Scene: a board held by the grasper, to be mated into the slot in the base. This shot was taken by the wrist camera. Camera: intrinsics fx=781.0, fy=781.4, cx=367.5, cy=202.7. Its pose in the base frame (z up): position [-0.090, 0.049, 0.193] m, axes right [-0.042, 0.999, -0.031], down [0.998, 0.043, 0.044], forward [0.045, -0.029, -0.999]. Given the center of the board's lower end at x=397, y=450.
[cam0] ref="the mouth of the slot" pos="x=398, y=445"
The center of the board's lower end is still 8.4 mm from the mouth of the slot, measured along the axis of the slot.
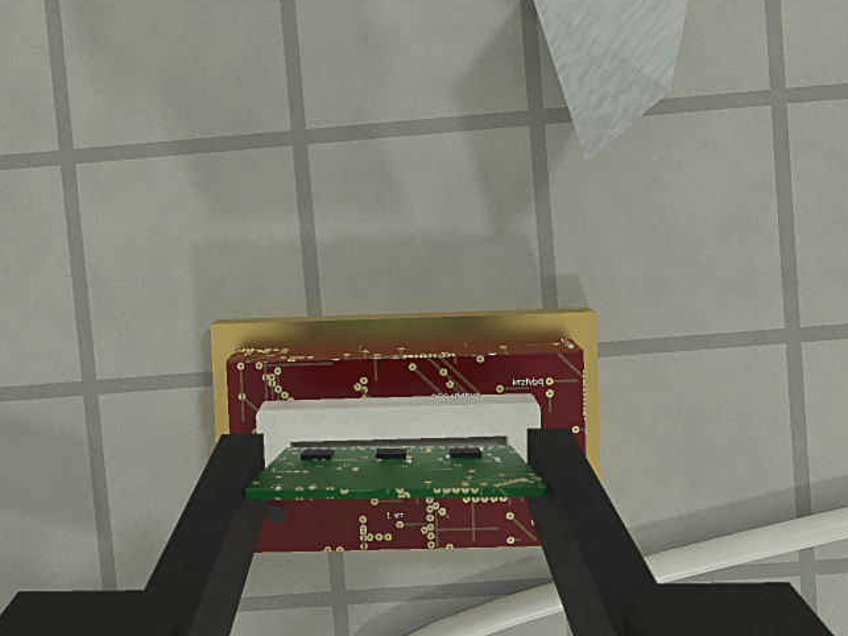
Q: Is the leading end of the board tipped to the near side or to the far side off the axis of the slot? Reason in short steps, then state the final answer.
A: If it were straight, the board would be seen about 20° from end-on
It's seen about 8° from end-on
Its rear end leans 20 - 8 = 12° to the near side, so its leading end points to the far side
Answer: far side
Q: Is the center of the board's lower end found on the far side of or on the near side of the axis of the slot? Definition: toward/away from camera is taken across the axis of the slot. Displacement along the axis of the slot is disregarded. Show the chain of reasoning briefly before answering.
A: Leading end at x=397, y=450, slot at x=398, y=445
Gap along the axis ≈ 8.4 mm
Pushed straight in, it lands at x=397, y=436
Its miss has a component of 9.1 px to the near side
Scale that way ≈ 4.55 px/mm
Offset = 9.1 / 4.55 = 2.0 mm
Answer: near side
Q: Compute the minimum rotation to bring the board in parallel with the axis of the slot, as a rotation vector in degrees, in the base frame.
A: [-2, 12, 0]
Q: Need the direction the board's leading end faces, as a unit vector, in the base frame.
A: [0.20, 0.03, -0.98]
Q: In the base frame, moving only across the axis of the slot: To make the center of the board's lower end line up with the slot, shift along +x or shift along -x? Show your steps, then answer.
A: Move right ≈ 0.2 mm, along [-0.06, 1.00, 0.00]
Move to the far side ≈ 2.0 mm, along [1.00, 0.06, 0.00]
x: 0.2 × -0.06 + 2.0 × 1.0 = 2.0 mm
Answer: +x
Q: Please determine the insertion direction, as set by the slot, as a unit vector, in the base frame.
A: [0.00, 0.00, -1.00]
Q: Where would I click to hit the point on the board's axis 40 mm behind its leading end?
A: x=394, y=489
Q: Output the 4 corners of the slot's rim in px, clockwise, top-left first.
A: x=290, y=442, x=507, y=436, x=507, y=448, x=290, y=454
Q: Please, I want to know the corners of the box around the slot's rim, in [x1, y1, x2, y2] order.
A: [290, 436, 507, 454]
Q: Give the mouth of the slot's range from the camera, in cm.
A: 17.7 cm
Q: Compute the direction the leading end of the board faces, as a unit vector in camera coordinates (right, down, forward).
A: [0.05, 0.16, 0.99]
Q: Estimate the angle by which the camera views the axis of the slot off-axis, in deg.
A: 20°
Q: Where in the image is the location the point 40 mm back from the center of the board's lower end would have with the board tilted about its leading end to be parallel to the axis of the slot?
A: x=399, y=543
